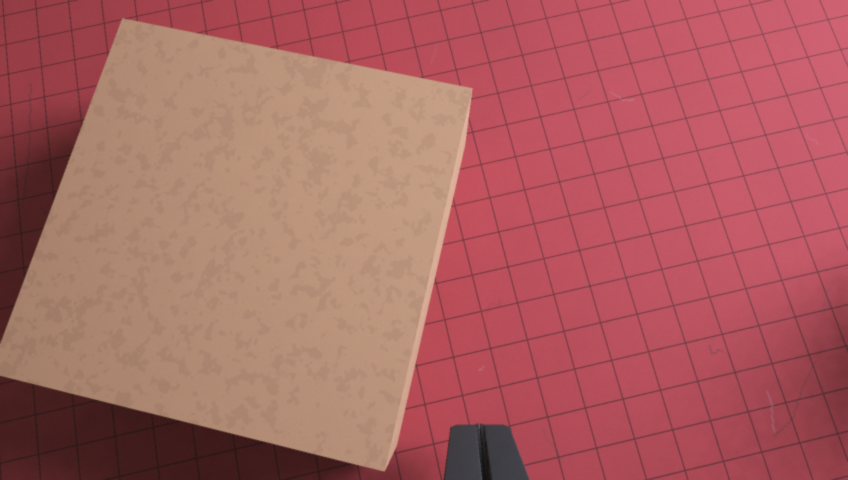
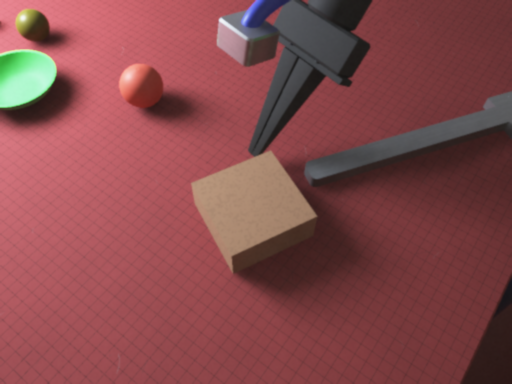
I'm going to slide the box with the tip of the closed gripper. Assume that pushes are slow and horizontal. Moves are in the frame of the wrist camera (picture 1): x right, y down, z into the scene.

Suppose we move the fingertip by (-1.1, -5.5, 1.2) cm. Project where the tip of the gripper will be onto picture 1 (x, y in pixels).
(434, 206)

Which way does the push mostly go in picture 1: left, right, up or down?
up

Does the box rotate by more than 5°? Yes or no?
Yes

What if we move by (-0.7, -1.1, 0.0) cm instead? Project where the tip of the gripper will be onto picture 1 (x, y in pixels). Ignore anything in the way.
(449, 385)
